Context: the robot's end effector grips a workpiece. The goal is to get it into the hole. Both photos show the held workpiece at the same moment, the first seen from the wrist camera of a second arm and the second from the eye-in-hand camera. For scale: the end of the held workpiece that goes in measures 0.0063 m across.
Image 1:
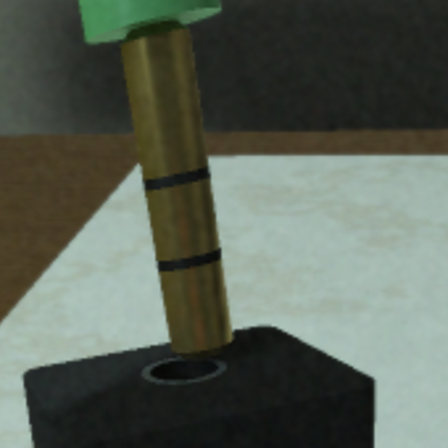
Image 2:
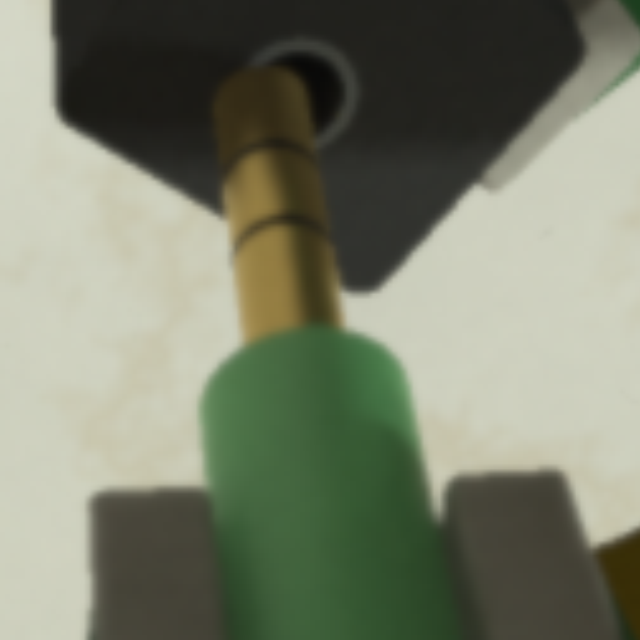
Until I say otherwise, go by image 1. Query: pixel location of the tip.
[203, 353]
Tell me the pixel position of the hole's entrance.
[183, 370]
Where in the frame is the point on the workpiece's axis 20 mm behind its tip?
[171, 144]
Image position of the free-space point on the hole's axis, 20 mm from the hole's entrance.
[169, 159]
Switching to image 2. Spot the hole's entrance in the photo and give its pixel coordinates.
[295, 97]
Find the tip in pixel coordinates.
[258, 97]
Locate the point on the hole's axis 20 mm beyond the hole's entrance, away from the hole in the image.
[331, 258]
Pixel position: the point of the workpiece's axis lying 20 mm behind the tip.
[287, 291]
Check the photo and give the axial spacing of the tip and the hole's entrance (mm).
1
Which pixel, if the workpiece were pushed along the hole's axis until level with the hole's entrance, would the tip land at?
[257, 90]
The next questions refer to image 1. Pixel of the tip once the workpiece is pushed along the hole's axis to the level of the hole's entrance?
[204, 363]
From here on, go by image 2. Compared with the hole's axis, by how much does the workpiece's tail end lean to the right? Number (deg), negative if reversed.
-2
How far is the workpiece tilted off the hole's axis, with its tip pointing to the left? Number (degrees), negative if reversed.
-2
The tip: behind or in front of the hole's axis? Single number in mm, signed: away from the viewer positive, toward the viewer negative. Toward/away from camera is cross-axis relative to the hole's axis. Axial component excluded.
-1
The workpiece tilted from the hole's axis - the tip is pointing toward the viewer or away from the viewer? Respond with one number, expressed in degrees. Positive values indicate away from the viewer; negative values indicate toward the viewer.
-6
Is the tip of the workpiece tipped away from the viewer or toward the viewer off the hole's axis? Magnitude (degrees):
6° toward
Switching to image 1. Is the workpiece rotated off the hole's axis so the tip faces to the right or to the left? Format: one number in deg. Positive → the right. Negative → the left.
5
